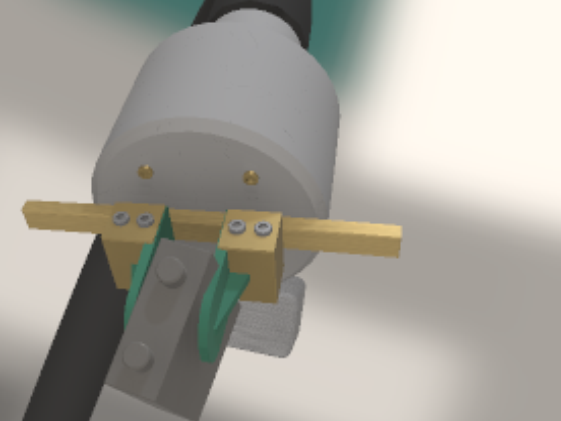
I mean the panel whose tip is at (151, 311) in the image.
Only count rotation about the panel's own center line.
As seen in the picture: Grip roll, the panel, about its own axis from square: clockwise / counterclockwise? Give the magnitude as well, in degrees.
12° clockwise
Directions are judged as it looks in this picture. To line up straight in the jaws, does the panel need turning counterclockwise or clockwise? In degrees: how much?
12° counterclockwise
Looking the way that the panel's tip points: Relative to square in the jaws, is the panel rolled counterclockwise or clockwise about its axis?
Counterclockwise
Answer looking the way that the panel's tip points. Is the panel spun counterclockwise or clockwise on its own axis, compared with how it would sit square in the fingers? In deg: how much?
12° counterclockwise
